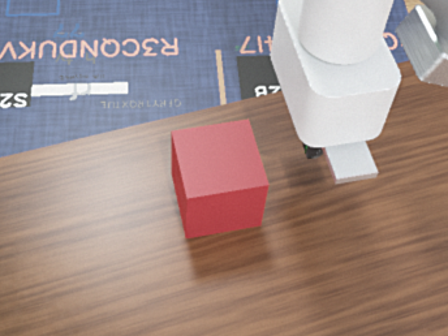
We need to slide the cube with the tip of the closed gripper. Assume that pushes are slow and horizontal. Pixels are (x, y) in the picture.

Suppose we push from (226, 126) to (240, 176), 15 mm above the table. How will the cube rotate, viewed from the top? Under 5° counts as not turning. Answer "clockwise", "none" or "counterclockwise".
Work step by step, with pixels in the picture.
In the picture, it goes mostly down.
The center of mass is at (217, 179). Projected to the push's height, it's at (216, 187).
The push's line passes right of the center of mass.
Pushing down, right of the center of mass, turns it clockwise.
Answer: clockwise
